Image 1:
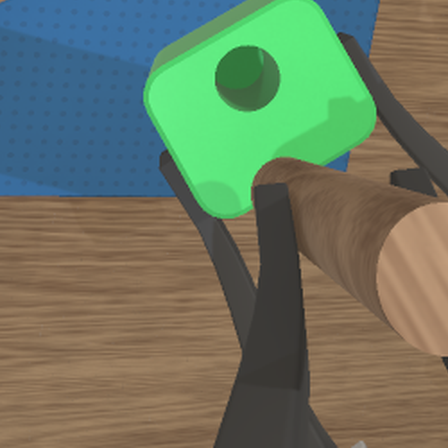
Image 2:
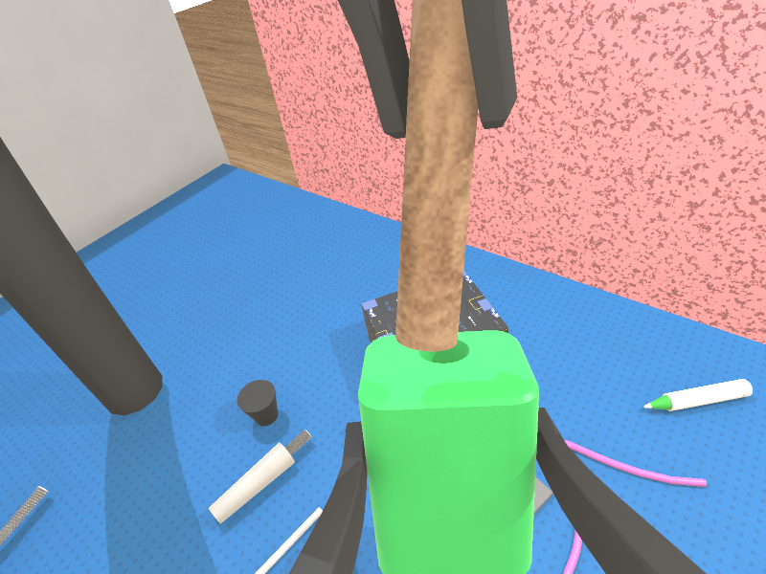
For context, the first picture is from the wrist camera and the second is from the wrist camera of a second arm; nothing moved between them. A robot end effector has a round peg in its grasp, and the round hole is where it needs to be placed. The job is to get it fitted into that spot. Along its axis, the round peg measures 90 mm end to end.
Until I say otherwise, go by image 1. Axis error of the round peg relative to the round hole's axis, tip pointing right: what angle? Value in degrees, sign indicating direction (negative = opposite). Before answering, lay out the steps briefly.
Tip at x=285, y=192
50 mm back along its center line: x=346, y=224
If it were straight, that would be at x=328, y=282
The difference has a component of 19.3 px right
At about 7.43 px/mm, that's 19.3 / 7.43 = 2.6 mm
Its back end leans asin(2.6 / 50) = 3° that way, so its tip points left
So: -3
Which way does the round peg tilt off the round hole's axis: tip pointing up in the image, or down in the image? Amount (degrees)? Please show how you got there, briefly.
Tip at x=285, y=192
50 mm back along its center line: x=346, y=224
If it were straight, that would be at x=328, y=282
The difference has a component of 55.4 px up in the image
At about 7.69 px/mm, that's 55.4 / 7.69 = 7.2 mm
Its back end leans asin(7.2 / 50) = 8° that way, so its tip points down in the image
So: down, 8°
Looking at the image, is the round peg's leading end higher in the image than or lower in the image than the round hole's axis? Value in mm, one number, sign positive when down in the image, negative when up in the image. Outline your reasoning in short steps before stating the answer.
Tip at x=285, y=192, round hole at x=247, y=78
Gap along the axis ≈ 14.3 mm
Pushed straight in, it lands at x=277, y=176
Its miss has a component of 98.2 px down in the image
Scale that way ≈ 4.97 px/mm
Offset = 98.2 / 4.97 = 19.8 mm
So: 19.8
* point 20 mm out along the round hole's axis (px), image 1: x=255, y=90
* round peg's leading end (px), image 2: x=426, y=338
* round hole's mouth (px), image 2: x=443, y=350
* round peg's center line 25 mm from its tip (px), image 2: x=434, y=222
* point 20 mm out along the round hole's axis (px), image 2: x=440, y=279
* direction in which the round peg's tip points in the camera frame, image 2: [-0.04, 0.96, 0.28]
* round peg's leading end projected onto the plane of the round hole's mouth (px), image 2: x=429, y=395
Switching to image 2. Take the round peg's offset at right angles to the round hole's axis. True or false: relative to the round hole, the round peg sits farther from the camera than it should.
False
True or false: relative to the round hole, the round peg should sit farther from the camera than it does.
True
